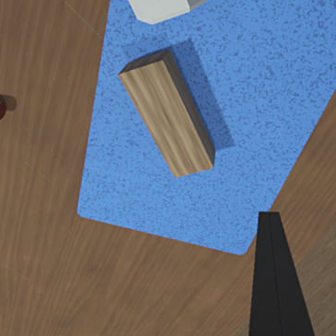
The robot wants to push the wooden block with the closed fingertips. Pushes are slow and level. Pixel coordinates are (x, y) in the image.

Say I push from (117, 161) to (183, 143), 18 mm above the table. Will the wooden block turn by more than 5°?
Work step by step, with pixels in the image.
In the image, it goes mostly right.
The center of mass is at (172, 117).
The push's line passes below the center of mass.
Pushing right, below the center of mass, turns it counterclockwise.
Answer: Yes.
